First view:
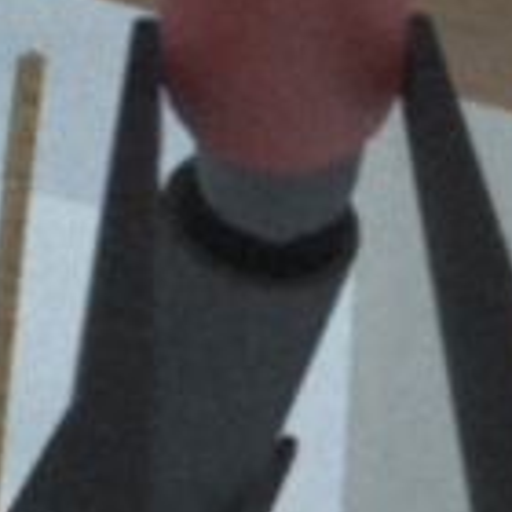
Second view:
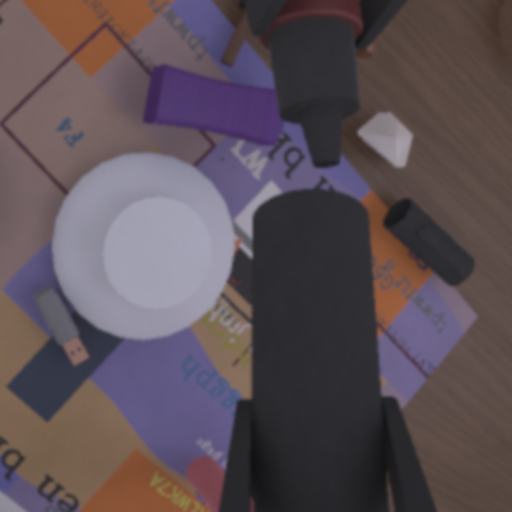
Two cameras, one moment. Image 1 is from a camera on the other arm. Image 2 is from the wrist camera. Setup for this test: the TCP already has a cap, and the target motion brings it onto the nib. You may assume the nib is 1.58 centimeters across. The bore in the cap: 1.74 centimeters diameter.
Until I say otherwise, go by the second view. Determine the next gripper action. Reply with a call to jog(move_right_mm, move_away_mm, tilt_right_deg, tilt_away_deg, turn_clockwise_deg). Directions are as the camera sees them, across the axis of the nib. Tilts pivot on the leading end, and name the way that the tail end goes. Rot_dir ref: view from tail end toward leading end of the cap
jog(3.9, -4.2, 4, 18, 0)
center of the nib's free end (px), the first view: [276, 221]
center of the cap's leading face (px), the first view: [262, 214]
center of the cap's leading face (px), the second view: [310, 218]
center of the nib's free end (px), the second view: [326, 164]
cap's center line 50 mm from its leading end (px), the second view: [320, 506]
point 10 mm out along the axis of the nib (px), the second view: [333, 220]
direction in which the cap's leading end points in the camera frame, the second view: [-0.05, -0.85, 0.53]
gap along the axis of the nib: 8.2 mm
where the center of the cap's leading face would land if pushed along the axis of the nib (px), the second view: [305, 173]
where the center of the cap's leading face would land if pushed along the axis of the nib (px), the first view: [263, 171]
